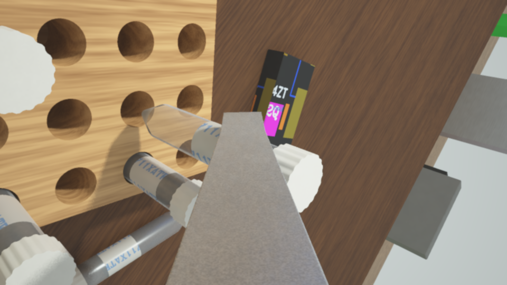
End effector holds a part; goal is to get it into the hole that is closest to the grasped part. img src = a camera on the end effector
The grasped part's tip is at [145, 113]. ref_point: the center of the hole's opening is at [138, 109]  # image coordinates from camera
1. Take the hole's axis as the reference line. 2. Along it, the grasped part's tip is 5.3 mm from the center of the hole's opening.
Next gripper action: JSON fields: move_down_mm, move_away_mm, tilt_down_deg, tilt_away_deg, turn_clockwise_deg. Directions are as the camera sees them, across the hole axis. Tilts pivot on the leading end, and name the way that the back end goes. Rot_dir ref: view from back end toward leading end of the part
{"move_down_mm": -0.4, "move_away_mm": -0.5, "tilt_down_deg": 1, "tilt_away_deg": 1, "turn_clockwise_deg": 0}
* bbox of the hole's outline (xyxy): [120, 90, 154, 127]
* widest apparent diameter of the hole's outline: 38 px
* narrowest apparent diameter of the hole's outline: 33 px
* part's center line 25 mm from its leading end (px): [181, 129]
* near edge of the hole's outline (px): [122, 102]
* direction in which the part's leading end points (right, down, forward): [-0.73, -0.29, 0.62]
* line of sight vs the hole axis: 34°
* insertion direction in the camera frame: [-0.73, -0.31, 0.61]
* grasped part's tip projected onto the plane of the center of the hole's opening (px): [138, 110]
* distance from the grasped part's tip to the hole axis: 0.6 mm
